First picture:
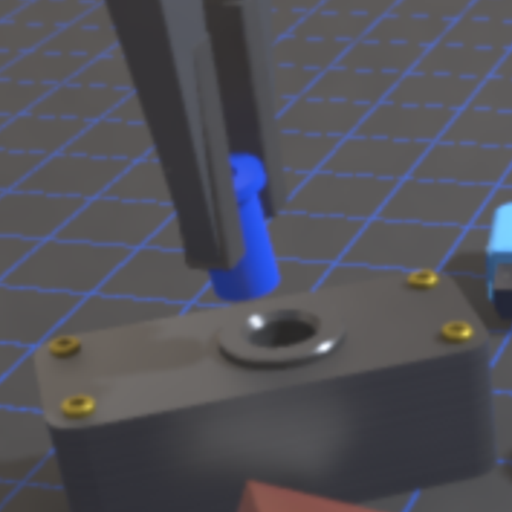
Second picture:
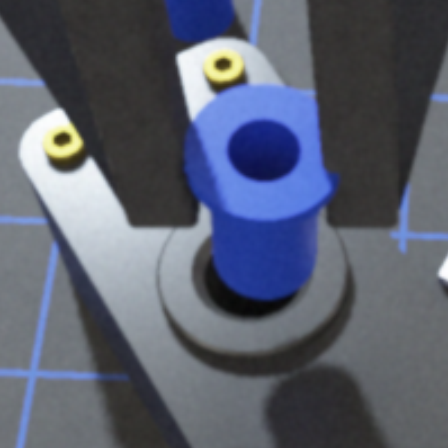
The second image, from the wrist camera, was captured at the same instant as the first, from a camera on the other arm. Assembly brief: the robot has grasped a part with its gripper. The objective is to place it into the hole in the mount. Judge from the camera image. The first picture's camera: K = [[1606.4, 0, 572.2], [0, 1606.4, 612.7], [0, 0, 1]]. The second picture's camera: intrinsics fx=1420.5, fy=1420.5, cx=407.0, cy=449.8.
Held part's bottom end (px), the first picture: (246, 284)
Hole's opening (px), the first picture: (280, 328)
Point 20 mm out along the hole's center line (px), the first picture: (263, 219)
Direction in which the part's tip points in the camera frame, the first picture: [0.11, 0.74, 0.67]
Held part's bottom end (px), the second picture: (265, 253)
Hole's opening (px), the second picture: (252, 269)
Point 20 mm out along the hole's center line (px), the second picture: (233, 164)
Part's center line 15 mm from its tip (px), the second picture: (264, 178)
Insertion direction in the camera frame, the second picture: [0.00, 0.42, 0.91]
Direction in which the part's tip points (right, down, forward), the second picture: [-0.09, 0.36, 0.93]
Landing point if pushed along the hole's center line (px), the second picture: (272, 297)
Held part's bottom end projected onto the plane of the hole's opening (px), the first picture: (255, 333)
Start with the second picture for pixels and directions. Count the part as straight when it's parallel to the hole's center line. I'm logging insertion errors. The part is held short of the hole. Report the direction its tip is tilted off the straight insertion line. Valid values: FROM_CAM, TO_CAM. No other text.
FROM_CAM
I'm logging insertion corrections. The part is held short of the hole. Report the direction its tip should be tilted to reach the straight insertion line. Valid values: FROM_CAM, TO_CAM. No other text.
TO_CAM
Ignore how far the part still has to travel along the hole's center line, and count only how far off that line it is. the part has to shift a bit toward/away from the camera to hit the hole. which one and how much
away, 4 mm
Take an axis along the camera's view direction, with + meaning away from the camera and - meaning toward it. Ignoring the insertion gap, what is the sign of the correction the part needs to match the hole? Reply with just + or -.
+
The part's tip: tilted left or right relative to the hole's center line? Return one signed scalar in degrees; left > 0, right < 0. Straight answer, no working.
4
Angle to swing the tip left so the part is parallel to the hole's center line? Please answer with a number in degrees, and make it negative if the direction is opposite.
-4
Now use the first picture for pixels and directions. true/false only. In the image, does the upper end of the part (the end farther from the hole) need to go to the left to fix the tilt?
false
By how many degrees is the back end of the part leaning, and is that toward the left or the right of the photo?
5°, toward the left.
